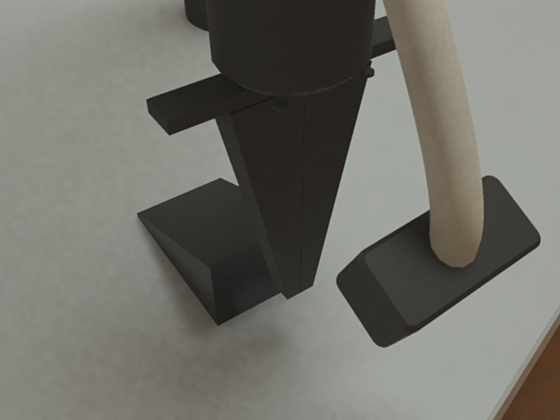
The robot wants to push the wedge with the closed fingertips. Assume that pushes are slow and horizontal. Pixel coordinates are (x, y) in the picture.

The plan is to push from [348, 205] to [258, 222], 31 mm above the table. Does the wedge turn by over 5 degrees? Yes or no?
Yes
